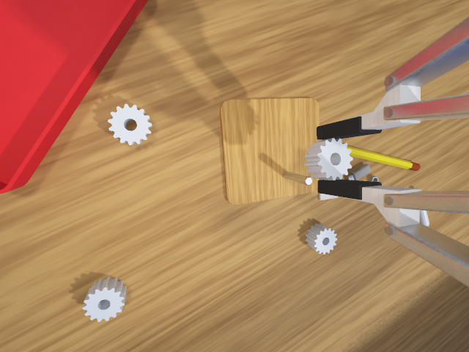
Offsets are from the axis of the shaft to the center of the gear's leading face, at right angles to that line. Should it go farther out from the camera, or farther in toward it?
Farther out from the camera, 8 mm.
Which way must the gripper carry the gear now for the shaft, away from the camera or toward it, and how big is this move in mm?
Away from the camera, 8 mm.
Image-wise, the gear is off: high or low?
High
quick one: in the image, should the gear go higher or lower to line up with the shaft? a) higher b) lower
b
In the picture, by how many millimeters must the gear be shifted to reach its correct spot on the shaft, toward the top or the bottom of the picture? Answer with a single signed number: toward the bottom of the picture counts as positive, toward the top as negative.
+18 mm
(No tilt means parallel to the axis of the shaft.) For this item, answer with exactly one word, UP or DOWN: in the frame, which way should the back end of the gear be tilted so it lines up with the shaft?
DOWN
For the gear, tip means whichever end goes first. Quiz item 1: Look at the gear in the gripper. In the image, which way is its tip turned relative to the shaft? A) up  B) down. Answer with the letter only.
B
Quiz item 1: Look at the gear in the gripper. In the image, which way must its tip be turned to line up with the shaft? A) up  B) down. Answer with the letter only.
A
